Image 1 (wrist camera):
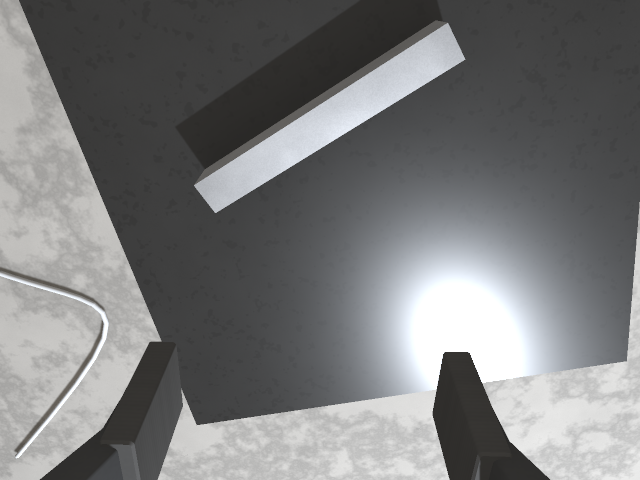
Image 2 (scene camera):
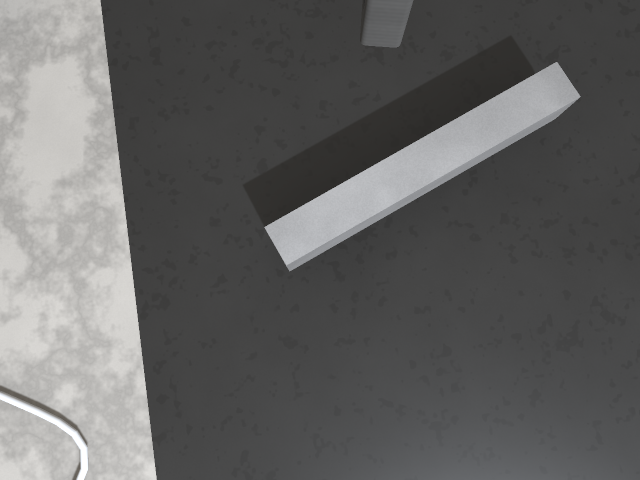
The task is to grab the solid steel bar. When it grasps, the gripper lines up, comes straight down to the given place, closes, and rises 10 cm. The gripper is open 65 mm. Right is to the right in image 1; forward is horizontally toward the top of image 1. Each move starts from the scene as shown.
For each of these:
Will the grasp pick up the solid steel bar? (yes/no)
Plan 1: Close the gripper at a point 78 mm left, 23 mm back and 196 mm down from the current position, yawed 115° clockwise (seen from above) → no
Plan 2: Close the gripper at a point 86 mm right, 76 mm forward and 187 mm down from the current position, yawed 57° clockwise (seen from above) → no
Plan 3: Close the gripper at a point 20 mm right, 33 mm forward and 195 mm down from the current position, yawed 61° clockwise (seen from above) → yes
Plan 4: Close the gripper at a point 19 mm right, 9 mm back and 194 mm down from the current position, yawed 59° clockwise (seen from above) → no
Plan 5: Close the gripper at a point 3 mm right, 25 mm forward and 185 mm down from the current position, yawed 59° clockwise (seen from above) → yes
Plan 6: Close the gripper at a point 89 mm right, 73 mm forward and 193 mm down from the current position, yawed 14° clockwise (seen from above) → no
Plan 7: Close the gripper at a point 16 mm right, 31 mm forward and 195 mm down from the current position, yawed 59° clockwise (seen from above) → yes
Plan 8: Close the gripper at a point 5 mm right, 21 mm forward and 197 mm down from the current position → no
